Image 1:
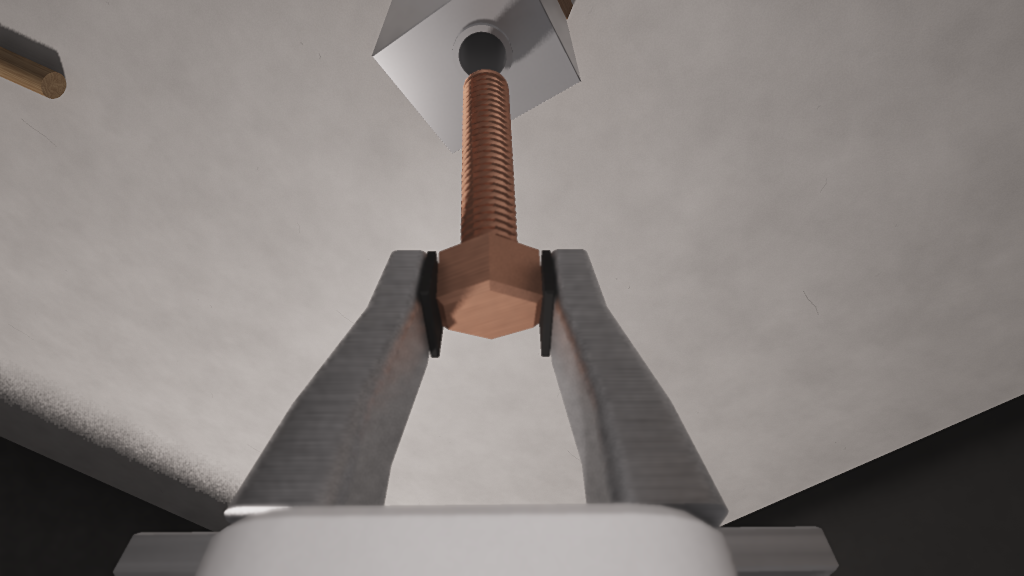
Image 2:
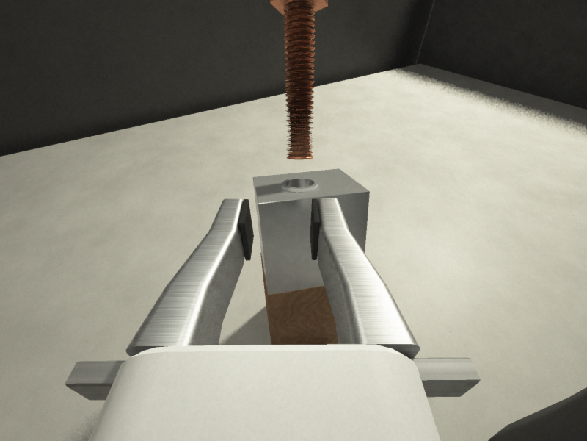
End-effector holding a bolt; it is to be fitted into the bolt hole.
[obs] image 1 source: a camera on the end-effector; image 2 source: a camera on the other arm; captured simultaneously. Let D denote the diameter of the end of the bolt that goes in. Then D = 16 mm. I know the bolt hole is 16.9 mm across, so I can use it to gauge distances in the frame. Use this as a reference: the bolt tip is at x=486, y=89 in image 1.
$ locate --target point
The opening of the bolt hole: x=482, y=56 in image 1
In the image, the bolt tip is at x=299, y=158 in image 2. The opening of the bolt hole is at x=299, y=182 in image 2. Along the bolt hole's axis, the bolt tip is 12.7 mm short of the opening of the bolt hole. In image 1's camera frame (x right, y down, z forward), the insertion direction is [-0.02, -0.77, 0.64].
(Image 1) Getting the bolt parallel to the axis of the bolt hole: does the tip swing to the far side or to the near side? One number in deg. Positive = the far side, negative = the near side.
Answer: 8

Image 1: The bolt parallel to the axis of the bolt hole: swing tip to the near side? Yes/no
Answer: No

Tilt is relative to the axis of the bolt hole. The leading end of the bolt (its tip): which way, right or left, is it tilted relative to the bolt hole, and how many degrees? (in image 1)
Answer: Left, 2°

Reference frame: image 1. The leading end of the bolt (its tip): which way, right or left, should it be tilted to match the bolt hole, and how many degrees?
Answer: Right, 2°

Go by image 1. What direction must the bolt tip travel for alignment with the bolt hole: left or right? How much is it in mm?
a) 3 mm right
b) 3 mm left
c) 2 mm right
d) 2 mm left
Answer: d

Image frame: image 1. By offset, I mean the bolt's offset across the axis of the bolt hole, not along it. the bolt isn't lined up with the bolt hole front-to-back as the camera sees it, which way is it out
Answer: back, away from the camera
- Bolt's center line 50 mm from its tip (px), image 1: x=488, y=198
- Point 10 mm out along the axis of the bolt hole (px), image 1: x=482, y=70
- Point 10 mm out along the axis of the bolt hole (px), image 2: x=299, y=165
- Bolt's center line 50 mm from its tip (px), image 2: x=299, y=59
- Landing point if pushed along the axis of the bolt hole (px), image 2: x=300, y=180
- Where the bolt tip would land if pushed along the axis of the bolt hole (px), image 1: x=486, y=71

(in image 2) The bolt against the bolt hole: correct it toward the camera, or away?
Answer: toward the camera

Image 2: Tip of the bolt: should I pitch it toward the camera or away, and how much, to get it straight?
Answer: Away, 8°

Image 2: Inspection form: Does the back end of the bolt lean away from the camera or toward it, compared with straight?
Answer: The back end leans 8° away from the camera.

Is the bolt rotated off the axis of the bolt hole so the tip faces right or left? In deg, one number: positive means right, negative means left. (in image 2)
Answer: -2

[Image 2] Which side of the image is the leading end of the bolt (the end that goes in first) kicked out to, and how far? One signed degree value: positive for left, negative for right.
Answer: 2°
